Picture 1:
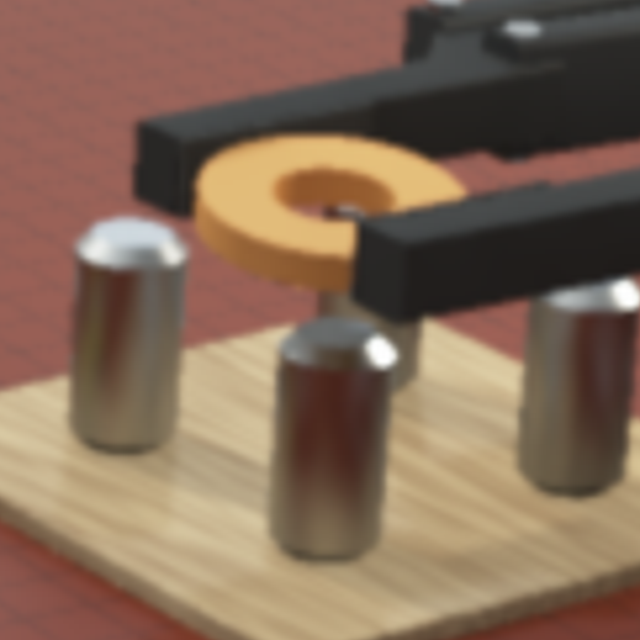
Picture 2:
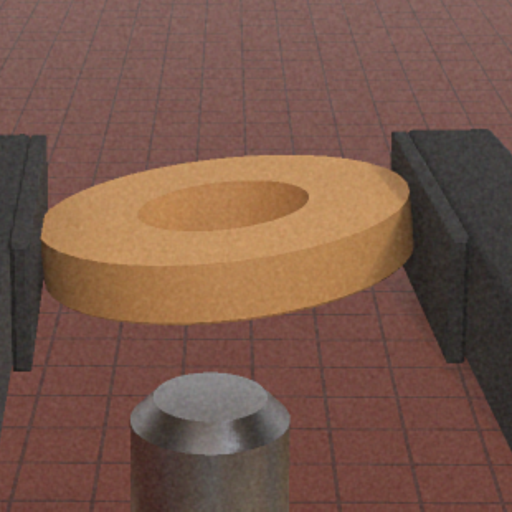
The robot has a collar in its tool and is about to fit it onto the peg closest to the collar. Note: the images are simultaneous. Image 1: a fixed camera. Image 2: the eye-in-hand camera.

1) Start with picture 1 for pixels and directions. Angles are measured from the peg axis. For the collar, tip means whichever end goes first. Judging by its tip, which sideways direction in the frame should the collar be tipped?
Right

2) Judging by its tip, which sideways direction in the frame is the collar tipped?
Left

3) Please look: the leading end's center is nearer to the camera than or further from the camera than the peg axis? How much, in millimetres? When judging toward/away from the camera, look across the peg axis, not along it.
0.7 mm further

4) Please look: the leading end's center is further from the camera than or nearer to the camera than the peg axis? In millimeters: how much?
0.7 mm further

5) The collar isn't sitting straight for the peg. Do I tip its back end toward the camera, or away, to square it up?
Away
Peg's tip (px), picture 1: (337, 332)
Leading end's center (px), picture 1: (330, 232)
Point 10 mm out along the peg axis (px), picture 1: (343, 253)
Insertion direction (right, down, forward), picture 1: [-0.06, 0.94, 0.35]
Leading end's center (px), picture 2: (229, 259)
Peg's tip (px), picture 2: (210, 396)
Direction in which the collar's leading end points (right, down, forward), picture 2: [0.10, 0.98, 0.17]
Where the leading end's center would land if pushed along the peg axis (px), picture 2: (228, 391)
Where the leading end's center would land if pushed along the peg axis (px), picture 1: (323, 329)

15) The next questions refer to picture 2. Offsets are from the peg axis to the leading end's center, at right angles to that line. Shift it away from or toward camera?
Toward

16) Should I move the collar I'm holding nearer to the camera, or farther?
I should move it nearer.
